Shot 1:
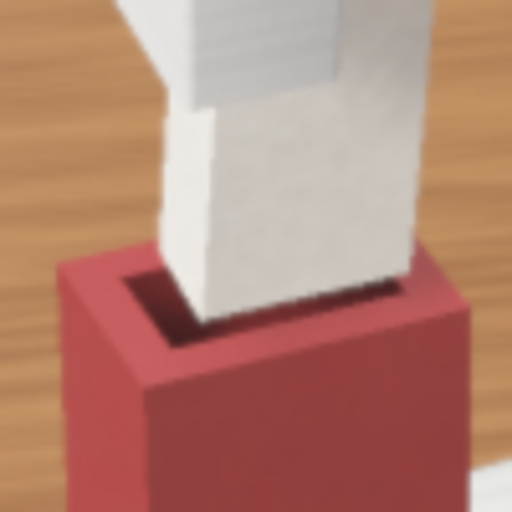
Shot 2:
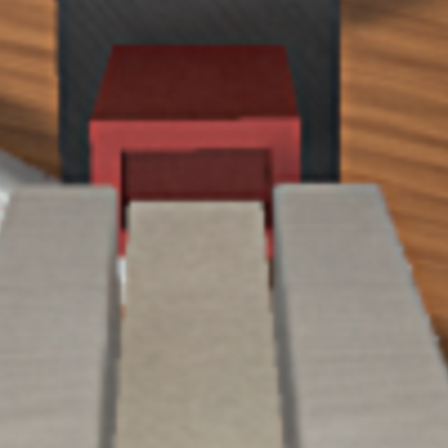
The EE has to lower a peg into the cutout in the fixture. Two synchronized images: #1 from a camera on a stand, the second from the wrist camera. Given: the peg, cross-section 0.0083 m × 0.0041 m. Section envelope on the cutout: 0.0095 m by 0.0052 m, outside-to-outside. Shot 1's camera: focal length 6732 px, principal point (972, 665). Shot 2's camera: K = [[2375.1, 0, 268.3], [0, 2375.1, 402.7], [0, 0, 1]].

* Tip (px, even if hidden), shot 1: (284, 271)
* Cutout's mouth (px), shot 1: (263, 285)
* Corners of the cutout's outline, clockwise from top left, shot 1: (119, 277), (352, 222), (406, 292), (171, 350)
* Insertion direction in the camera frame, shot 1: [-0.05, 0.79, 0.61]
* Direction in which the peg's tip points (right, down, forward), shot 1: [-0.13, 0.70, 0.70]
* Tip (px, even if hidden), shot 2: (196, 228)
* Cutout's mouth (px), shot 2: (195, 189)
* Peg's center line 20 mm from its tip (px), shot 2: (197, 359)
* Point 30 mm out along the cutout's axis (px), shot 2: (190, 306)
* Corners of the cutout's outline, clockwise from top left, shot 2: (120, 149), (270, 148), (270, 229), (121, 230)
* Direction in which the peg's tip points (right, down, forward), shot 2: [-0.03, -0.43, 0.90]
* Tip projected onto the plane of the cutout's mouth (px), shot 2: (196, 222)
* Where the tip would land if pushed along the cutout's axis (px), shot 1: (285, 314)
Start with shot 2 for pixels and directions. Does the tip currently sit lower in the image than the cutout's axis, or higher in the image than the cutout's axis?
Lower
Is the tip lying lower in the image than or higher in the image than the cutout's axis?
Lower
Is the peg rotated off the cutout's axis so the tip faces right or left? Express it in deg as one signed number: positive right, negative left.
-1
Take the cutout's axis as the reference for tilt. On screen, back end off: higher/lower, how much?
Lower, 9°
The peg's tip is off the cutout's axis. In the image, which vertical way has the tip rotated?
Up
